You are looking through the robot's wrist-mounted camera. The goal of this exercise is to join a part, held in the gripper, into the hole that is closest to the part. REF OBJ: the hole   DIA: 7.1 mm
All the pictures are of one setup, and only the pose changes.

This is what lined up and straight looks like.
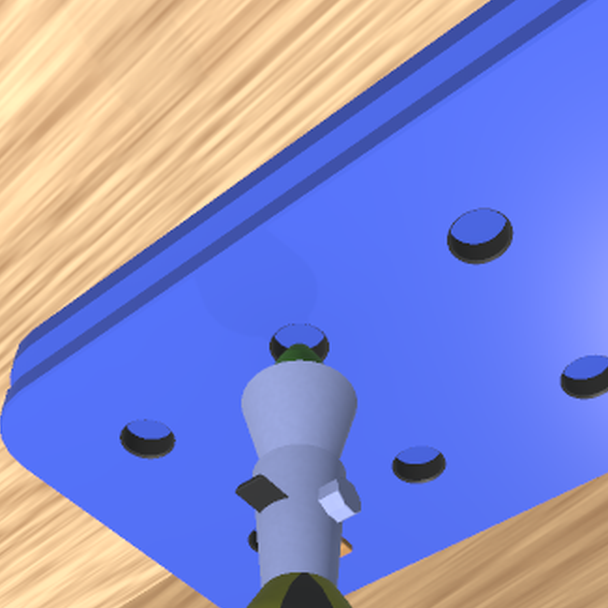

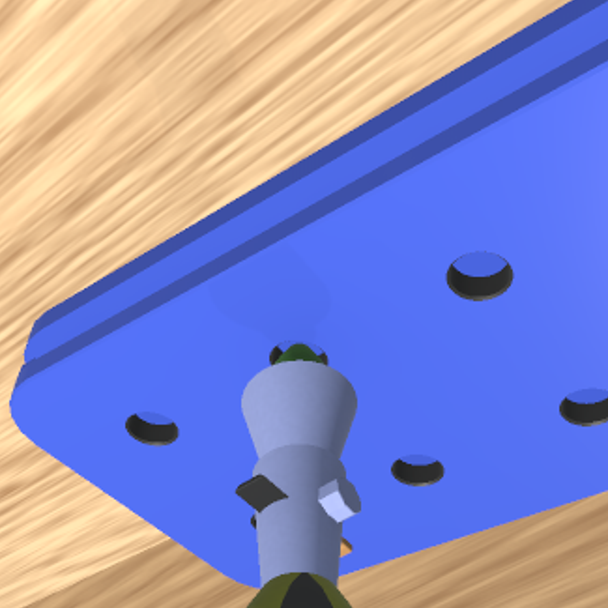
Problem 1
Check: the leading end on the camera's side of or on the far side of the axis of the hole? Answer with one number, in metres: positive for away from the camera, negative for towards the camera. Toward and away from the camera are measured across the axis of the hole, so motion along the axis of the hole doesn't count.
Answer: -0.0019
